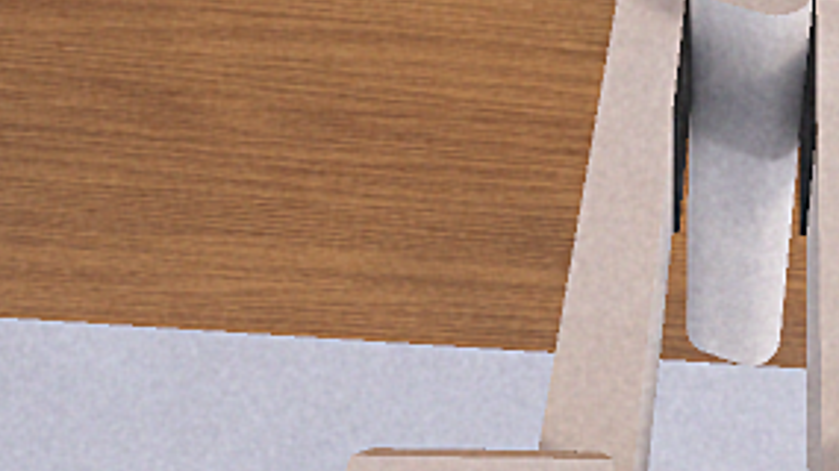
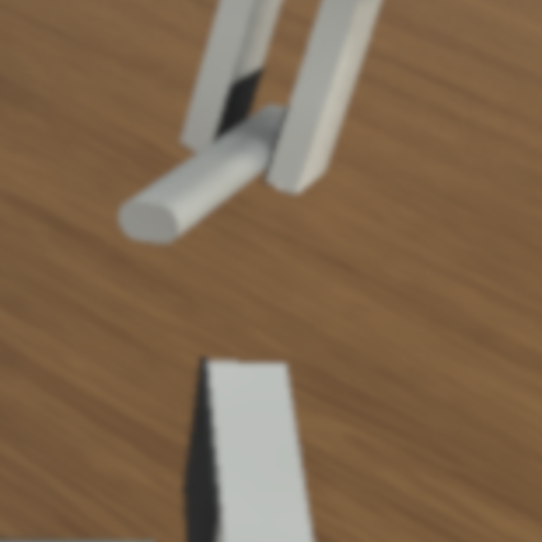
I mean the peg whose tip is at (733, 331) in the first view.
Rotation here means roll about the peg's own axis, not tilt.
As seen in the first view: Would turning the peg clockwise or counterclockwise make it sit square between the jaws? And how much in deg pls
Counterclockwise, 17.8 degrees
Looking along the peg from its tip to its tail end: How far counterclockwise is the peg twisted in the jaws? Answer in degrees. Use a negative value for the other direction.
17.8
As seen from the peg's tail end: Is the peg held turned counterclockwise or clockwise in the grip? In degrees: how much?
Clockwise, 17.8 degrees
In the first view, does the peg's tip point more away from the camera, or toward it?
Away
